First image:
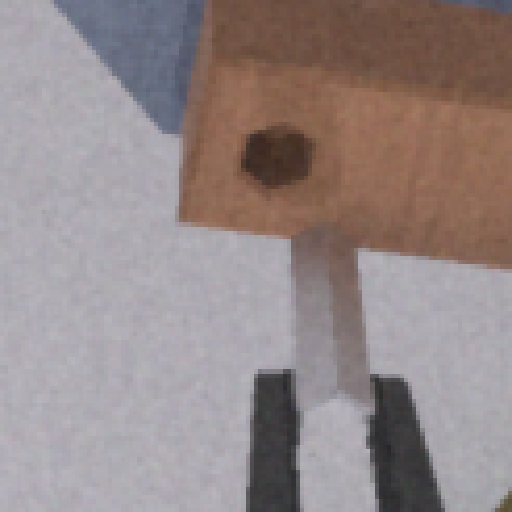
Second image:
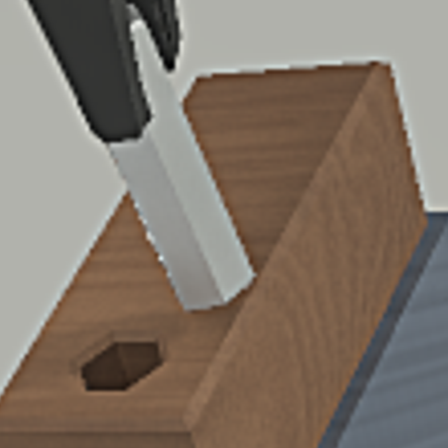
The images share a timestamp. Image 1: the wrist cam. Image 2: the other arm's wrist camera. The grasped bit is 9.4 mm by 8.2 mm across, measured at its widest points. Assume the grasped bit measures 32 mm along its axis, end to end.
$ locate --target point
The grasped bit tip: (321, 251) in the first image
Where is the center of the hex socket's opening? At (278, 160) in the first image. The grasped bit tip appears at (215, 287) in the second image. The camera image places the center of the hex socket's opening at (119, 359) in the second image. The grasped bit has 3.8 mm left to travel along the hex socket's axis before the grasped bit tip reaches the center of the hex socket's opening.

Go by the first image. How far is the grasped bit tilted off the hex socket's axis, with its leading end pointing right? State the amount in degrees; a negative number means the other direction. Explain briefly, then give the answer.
Leading end at (321, 251)
30 mm back along its center line: (333, 416)
If it were straight, that would be at (339, 440)
The difference has a component of 4.4 px left
At about 9.4 px/mm, that's 4.4 / 9.4 = 0.5 mm
Its tail end leans asin(0.5 / 30) = 1° that way, so its leading end points right
So: 1

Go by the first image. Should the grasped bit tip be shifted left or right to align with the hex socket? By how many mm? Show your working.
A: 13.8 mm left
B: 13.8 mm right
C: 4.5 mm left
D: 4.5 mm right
Leading end at (321, 251), hex socket at (278, 160)
Gap along the axis ≈ 3.8 mm
Pushed straight in, it lands at (319, 232)
Its miss has a component of 35.0 px right
Scale that way ≈ 7.83 px/mm
Offset = 35.0 / 7.83 = 4.5 mm
So: C

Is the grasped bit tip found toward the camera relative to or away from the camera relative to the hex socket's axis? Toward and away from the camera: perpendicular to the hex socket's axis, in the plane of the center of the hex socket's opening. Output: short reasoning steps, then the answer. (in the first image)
The first image: leading end at (321, 251), hex socket at (278, 160)
The second image: leading end at (215, 287), hex socket at (119, 359)
Let g be the gap along the axis, d the offset away from the first image's camera, and s the offset to the right in the first image
s ≈ 4.5 mm
In the first image it looks 11.4 mm out along the axis: 0.59 g + 0.81 d - 0.02 s = 11.4
In the second image it looks 3.6 mm out along the axis: 0.84 g - 0.16 d + 0.51 s = 3.6
Solving: g = 3.7 mm, d = 11.5 mm
So: away

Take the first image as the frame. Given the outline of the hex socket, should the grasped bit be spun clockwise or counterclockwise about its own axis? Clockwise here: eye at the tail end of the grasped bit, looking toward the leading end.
clockwise

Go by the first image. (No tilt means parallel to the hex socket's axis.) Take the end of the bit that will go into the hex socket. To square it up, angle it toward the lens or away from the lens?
Toward the lens

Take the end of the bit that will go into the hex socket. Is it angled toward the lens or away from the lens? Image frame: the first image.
Away from the lens
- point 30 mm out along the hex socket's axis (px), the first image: (288, 332)
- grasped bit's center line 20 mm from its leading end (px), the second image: (146, 132)
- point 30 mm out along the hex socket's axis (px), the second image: (35, 118)
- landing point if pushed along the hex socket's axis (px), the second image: (224, 316)
